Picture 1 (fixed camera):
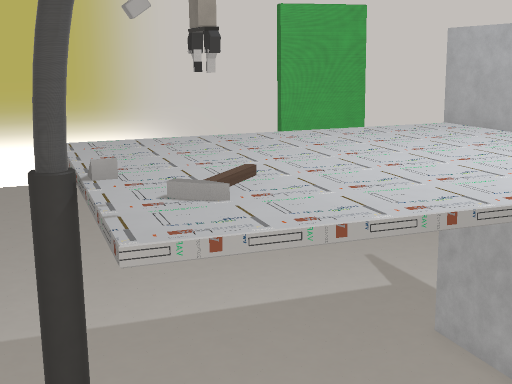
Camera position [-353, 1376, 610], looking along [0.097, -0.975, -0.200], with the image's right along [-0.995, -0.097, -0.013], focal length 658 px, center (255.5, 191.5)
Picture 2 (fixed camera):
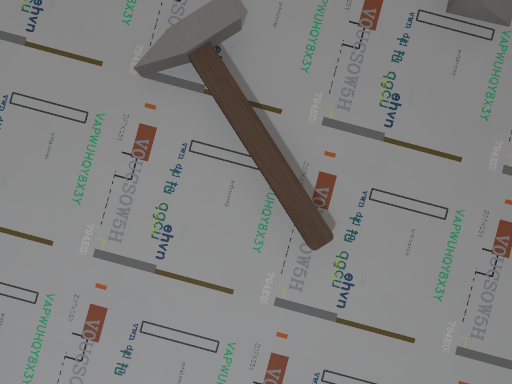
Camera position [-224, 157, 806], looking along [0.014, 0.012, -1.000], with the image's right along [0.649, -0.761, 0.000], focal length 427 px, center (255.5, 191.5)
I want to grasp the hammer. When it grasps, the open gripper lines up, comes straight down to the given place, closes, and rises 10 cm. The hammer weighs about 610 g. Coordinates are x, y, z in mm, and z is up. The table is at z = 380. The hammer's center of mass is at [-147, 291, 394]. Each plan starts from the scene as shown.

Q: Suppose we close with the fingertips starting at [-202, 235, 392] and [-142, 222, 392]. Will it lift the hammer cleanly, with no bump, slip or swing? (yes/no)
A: no

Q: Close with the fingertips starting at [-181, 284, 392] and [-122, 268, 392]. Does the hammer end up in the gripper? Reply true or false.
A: true

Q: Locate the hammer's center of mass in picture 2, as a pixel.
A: [202, 49]
